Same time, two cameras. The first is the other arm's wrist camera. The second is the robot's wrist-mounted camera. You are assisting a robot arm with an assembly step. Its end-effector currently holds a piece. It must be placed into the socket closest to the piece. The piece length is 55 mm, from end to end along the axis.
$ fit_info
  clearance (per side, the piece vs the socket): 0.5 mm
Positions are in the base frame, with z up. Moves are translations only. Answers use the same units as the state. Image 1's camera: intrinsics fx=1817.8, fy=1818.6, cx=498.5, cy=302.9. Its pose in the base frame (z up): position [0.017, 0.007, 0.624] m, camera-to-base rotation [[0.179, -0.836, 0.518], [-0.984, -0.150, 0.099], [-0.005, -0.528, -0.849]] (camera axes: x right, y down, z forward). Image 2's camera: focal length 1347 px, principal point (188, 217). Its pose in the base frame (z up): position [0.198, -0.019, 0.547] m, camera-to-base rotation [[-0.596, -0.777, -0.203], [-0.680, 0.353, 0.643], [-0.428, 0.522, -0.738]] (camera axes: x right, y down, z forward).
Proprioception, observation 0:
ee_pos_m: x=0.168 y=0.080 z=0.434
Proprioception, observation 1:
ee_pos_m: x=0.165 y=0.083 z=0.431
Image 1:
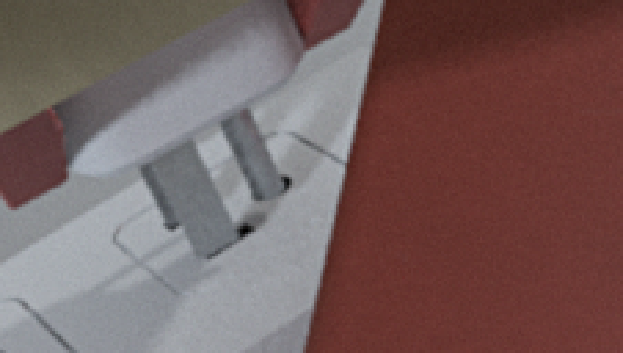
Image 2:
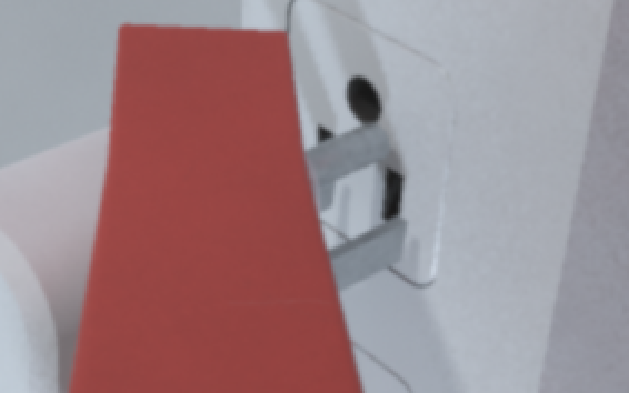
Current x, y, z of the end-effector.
x=0.165 y=0.083 z=0.431

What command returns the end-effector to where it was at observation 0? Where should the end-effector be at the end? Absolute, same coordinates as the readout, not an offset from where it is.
x=0.168 y=0.080 z=0.434

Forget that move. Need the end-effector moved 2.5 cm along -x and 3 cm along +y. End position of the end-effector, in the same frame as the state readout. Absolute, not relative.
x=0.140 y=0.113 z=0.431

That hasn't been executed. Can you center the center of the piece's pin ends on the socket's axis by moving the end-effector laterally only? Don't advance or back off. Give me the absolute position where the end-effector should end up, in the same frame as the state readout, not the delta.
x=0.169 y=0.085 z=0.429
